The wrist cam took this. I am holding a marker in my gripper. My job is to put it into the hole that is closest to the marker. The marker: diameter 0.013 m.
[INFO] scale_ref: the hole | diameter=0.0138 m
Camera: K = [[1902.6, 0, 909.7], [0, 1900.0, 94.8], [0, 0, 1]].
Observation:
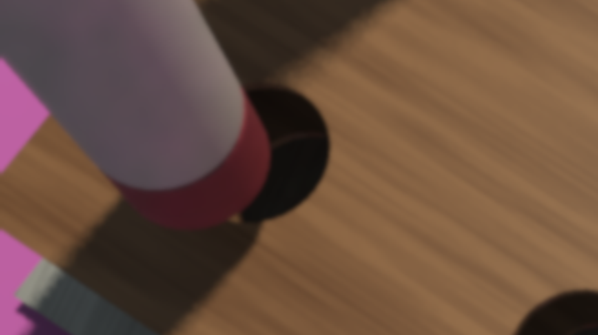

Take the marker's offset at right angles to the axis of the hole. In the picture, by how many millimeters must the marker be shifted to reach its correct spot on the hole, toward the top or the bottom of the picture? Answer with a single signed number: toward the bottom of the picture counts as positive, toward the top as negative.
-3.6 mm
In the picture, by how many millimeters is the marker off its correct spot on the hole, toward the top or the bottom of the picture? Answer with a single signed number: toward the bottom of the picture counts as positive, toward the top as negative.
+3.6 mm
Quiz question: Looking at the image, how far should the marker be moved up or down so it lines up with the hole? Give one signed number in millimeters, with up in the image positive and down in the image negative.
+3.6 mm
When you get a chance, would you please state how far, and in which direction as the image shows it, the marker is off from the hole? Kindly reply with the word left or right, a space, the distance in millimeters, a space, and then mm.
left 2.4 mm
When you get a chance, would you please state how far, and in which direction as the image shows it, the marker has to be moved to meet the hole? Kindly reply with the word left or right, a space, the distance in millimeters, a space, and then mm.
right 2.4 mm
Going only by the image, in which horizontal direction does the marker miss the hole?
Leftward
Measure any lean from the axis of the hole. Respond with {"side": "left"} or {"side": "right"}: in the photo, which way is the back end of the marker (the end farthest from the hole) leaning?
{"side": "right"}
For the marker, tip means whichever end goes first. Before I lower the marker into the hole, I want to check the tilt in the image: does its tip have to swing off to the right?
Yes
